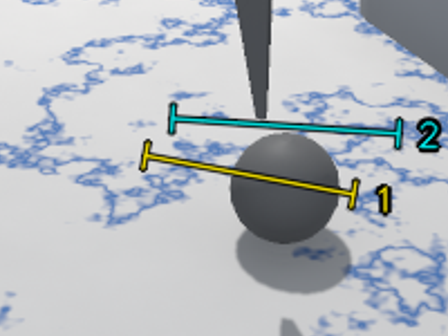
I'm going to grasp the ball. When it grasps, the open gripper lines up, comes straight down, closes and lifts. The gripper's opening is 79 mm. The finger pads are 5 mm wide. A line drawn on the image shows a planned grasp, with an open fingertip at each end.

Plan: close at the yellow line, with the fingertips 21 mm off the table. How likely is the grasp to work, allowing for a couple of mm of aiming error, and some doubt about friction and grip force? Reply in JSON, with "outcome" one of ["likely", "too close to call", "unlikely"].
{"outcome": "likely"}
